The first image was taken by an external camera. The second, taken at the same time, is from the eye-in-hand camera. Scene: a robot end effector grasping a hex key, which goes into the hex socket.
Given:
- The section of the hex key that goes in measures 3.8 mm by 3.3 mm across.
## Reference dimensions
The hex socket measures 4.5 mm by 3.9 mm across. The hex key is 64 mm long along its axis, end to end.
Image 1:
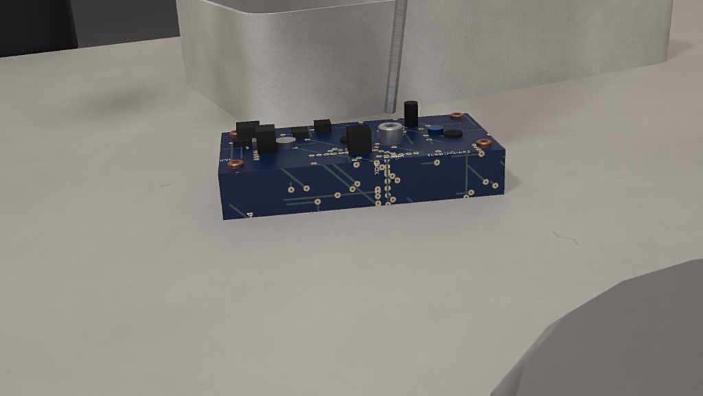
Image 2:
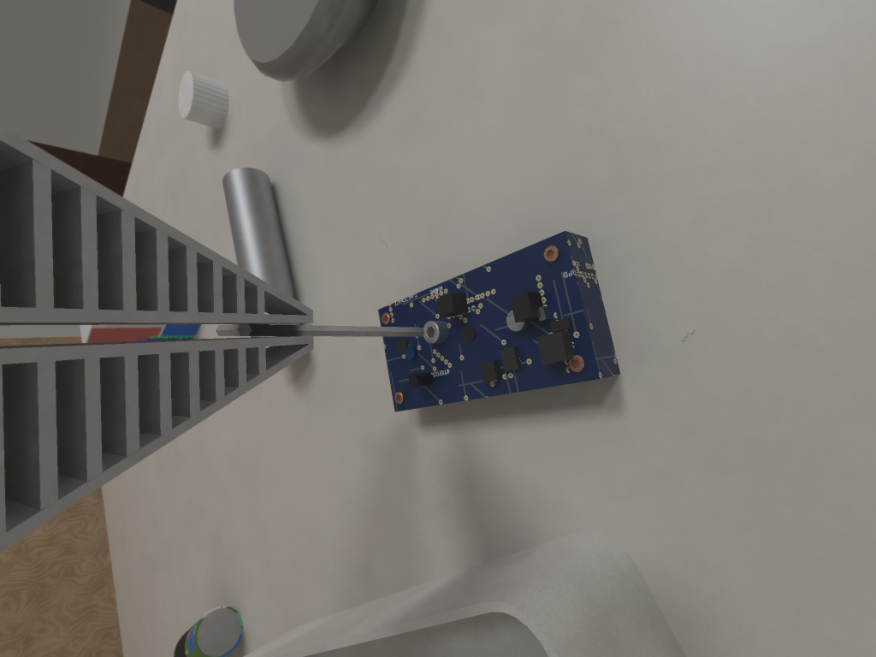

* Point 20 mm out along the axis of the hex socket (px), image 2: [388, 333]
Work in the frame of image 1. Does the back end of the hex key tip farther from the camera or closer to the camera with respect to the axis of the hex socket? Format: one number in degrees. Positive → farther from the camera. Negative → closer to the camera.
-2
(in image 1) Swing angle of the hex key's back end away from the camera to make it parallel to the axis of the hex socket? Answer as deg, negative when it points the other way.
2
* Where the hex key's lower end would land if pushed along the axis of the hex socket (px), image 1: [390, 125]
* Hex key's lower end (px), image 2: [421, 332]
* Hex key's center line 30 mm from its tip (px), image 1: [399, 21]
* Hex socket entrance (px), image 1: [390, 125]
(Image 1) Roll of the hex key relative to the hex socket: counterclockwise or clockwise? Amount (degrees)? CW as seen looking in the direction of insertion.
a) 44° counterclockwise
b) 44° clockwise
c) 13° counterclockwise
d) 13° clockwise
d
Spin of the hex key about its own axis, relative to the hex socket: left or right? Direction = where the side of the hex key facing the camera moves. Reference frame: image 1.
Left
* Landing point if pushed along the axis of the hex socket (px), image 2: [430, 331]
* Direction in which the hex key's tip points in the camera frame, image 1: [-0.08, 0.91, 0.41]
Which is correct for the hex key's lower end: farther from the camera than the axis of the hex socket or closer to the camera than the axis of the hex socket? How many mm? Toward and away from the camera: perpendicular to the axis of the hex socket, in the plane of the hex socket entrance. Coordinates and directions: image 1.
0 mm
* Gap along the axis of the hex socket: 5 mm
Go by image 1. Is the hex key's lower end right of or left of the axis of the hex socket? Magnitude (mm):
0 mm
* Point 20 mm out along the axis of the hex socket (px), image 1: [388, 65]
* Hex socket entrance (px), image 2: [430, 332]
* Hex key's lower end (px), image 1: [389, 112]
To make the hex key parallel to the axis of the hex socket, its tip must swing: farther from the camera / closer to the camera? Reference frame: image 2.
Farther
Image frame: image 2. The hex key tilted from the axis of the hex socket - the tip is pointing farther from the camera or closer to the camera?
Closer
